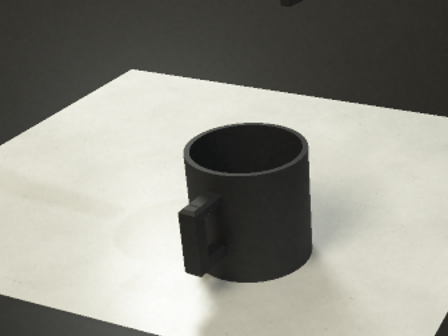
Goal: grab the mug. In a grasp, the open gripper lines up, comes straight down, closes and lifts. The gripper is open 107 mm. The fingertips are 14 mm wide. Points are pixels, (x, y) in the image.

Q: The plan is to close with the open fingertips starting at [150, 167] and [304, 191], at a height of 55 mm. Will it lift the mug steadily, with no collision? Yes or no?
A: Yes
